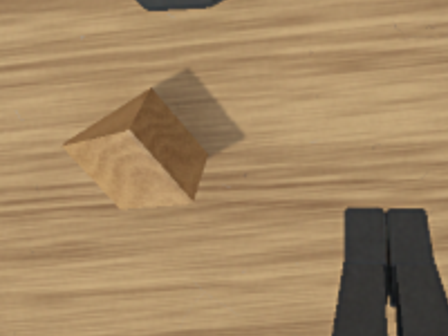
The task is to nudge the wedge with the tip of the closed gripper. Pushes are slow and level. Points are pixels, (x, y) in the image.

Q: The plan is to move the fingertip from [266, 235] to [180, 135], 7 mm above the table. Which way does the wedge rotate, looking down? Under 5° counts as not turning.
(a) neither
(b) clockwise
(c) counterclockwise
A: c
